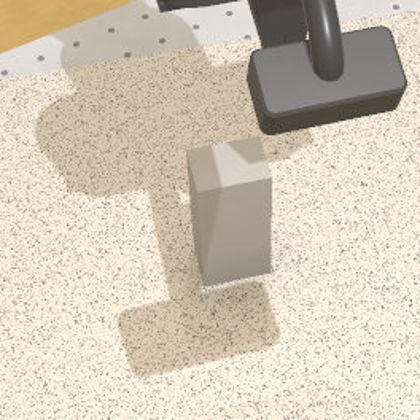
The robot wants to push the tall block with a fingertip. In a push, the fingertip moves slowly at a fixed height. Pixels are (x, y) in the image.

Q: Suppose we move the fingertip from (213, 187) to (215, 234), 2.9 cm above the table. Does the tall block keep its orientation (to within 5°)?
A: No
